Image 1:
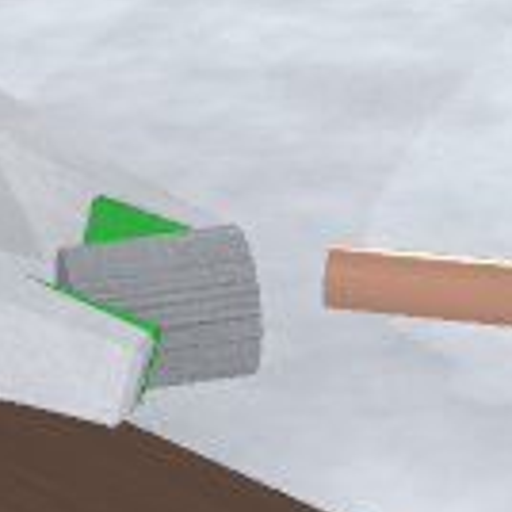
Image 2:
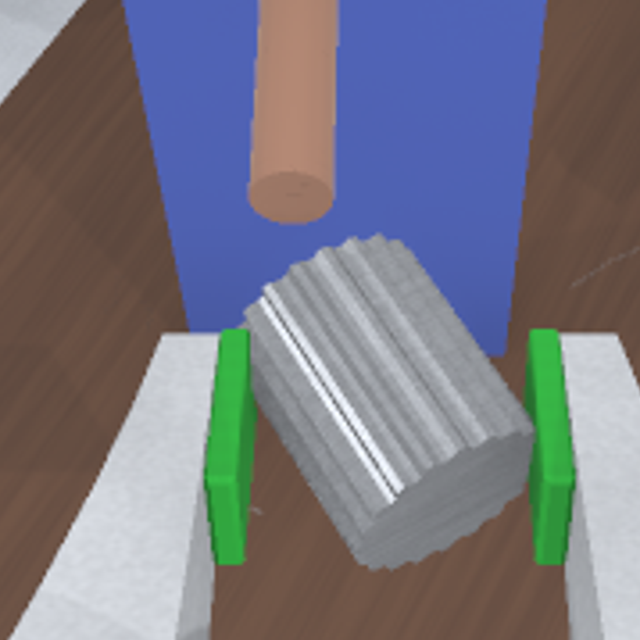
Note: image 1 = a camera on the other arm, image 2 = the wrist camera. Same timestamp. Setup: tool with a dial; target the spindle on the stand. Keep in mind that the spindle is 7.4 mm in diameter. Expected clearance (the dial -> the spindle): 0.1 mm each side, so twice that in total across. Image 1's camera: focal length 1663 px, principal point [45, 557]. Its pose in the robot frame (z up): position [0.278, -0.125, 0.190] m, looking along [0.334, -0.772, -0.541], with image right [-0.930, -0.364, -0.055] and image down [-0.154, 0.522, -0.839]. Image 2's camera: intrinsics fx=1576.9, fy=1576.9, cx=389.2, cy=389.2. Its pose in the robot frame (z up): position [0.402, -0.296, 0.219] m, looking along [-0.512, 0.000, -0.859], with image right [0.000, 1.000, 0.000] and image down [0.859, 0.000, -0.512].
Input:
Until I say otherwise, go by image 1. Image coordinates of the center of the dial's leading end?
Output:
[243, 299]
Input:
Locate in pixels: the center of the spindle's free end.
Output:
[330, 276]
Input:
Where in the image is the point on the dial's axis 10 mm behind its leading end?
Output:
[160, 311]
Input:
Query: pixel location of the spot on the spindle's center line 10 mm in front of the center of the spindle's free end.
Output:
[247, 268]
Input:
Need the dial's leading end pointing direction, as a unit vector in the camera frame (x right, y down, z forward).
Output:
[0.98, -0.15, 0.09]
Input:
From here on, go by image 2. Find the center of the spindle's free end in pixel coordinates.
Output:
[291, 198]
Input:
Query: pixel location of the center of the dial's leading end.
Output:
[323, 309]
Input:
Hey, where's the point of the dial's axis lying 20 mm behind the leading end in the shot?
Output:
[445, 491]
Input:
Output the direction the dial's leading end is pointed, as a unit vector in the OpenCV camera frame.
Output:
[-0.51, -0.75, 0.42]
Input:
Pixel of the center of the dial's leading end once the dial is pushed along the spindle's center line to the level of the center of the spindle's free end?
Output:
[325, 217]
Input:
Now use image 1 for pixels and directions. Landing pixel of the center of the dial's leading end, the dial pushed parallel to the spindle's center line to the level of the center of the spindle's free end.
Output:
[323, 308]
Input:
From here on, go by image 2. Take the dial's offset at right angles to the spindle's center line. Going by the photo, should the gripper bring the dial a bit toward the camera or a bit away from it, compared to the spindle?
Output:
A bit toward the camera, 3 mm.
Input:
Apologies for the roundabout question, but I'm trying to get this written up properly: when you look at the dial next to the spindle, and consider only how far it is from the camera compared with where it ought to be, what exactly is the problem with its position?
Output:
It's too far from the camera
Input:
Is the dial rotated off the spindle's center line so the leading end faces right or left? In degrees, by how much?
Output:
left, 31°
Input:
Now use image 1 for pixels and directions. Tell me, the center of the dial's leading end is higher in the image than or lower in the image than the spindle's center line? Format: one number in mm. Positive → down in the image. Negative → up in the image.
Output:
4
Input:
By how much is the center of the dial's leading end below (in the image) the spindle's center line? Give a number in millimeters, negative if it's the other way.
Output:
4
